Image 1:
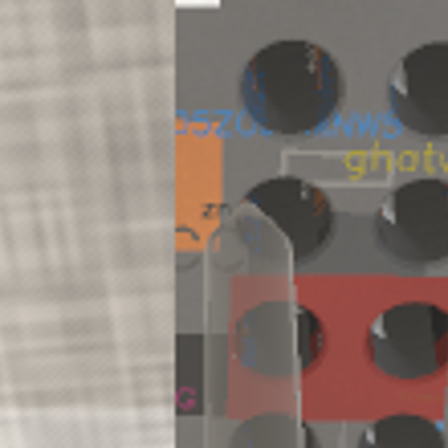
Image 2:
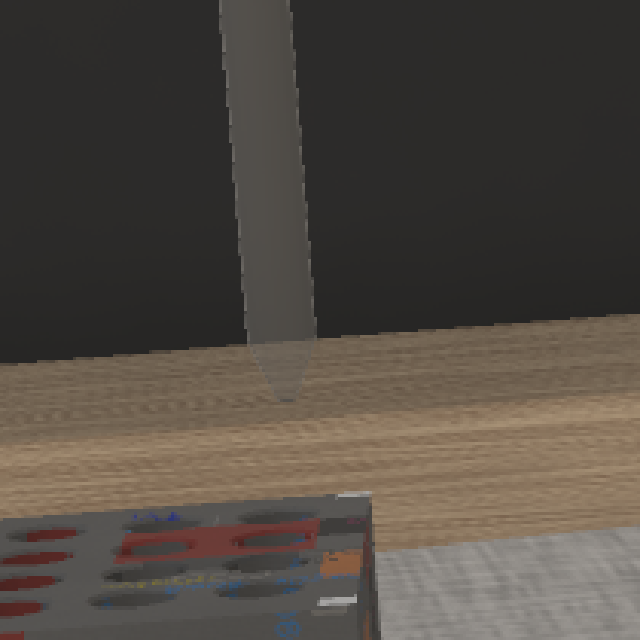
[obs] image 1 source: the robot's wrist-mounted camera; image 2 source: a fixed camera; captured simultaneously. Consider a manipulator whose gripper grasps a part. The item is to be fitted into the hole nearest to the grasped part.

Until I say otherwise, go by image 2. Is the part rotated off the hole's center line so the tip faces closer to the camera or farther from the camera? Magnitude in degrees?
0 degrees
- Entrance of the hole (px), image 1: (290, 90)
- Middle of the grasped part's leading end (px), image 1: (246, 211)
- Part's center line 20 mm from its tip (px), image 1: (250, 335)
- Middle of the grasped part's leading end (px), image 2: (286, 400)
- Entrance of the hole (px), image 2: (260, 588)
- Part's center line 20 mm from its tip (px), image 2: (273, 235)
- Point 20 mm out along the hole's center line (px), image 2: (247, 424)
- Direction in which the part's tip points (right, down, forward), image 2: [0.07, 0.99, 0.10]
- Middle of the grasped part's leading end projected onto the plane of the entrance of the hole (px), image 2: (301, 584)
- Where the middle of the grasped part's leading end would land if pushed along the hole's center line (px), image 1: (242, 90)

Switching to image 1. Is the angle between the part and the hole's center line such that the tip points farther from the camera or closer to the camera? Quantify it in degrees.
0 degrees
